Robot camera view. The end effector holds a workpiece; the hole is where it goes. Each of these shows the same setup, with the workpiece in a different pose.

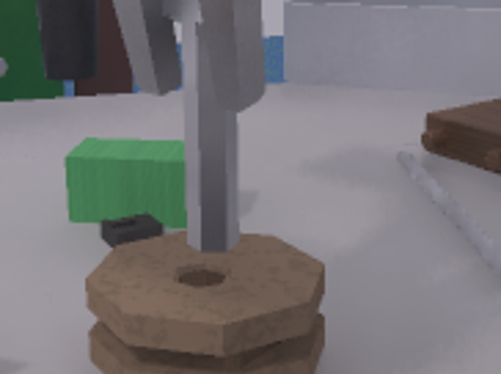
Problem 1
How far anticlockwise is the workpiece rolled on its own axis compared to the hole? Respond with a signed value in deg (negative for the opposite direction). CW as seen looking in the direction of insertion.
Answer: -19.5
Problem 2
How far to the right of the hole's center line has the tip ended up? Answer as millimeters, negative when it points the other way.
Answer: +2.4
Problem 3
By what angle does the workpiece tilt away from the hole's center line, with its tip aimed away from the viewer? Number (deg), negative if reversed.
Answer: +0.5
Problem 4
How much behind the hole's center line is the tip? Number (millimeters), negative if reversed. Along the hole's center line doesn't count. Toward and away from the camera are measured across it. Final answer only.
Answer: -11.7
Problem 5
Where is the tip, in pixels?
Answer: [213, 246]

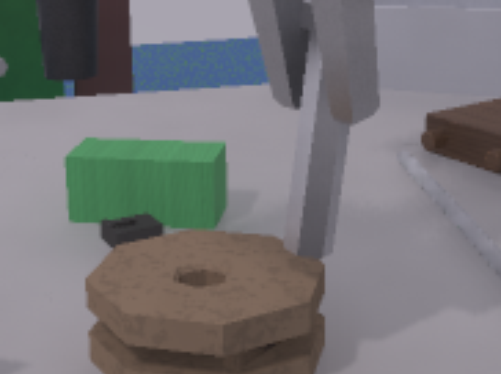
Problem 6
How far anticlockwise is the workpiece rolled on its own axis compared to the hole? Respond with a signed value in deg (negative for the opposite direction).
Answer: -22.6
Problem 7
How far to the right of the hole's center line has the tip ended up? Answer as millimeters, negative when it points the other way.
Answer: +21.3
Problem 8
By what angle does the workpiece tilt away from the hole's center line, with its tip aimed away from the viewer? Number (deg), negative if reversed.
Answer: -2.8
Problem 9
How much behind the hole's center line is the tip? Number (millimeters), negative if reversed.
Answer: -2.0
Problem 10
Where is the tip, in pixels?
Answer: [307, 252]

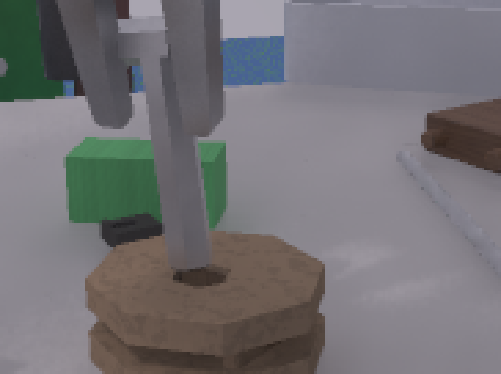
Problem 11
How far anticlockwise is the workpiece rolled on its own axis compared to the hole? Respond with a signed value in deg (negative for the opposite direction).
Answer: +0.7
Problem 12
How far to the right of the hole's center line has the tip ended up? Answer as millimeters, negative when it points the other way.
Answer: -2.0
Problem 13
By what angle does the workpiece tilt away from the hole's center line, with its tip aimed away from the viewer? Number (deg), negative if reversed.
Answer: -5.4
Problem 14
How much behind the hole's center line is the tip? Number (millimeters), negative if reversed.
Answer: +1.2
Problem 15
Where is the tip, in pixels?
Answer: [191, 265]

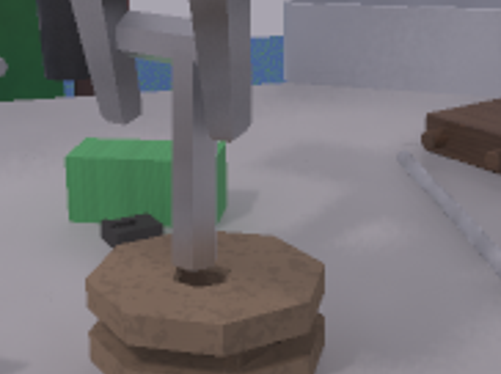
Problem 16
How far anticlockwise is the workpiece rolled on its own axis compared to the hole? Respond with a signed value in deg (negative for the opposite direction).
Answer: +2.7
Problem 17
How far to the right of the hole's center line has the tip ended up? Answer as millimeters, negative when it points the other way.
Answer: -1.5
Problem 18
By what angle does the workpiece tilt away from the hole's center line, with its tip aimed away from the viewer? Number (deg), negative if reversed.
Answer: +1.6
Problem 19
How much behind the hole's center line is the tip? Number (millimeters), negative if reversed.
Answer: +3.2
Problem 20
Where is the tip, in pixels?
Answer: [194, 263]

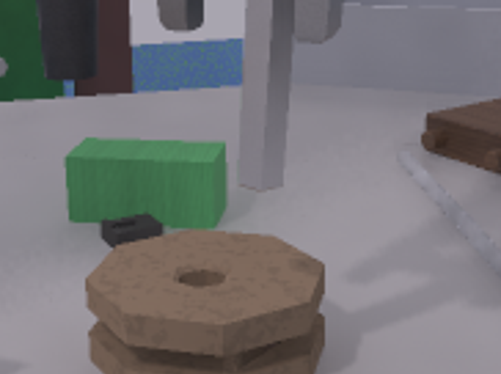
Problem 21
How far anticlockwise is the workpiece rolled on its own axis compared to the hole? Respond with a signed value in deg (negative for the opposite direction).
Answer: +7.8
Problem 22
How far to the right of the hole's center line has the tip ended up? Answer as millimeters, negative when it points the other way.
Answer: +11.8
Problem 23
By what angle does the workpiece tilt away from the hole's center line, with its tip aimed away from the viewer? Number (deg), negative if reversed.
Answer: +5.6
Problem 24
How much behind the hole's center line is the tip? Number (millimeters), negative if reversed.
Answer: -8.1
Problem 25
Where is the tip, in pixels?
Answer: [259, 182]

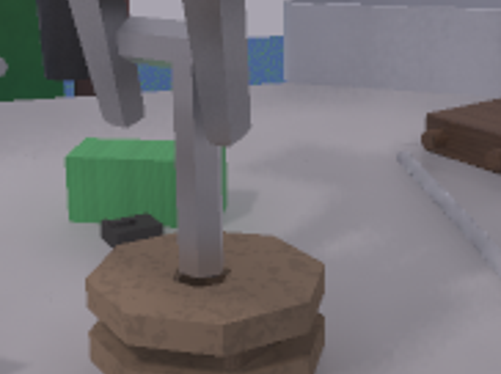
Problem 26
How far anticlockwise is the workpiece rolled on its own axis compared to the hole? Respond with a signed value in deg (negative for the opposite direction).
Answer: 0.0
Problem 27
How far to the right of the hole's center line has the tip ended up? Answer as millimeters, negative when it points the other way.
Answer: 0.0
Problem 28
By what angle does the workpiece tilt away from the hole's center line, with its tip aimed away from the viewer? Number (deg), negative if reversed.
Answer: 0.0
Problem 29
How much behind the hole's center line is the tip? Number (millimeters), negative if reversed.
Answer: 0.0
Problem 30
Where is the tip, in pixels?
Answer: [201, 271]

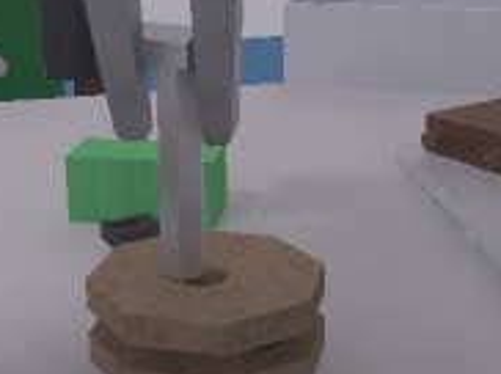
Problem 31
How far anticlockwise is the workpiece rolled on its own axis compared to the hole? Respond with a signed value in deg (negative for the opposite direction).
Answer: +1.8
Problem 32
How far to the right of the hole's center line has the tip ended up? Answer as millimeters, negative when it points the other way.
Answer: -3.8
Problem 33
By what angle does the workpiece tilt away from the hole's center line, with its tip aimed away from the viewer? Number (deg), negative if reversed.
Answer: +0.4
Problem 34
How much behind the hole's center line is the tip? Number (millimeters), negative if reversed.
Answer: +0.6
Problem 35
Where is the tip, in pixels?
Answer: [183, 273]

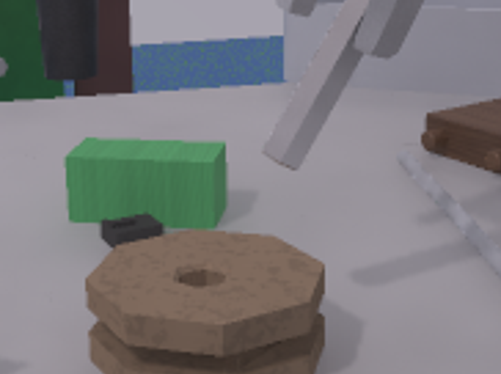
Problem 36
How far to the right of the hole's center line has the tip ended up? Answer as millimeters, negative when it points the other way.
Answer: +16.6
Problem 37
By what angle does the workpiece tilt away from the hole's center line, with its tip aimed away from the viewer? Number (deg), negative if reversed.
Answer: -7.4
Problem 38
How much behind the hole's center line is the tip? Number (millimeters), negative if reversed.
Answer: +16.8
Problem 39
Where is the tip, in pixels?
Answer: [279, 161]
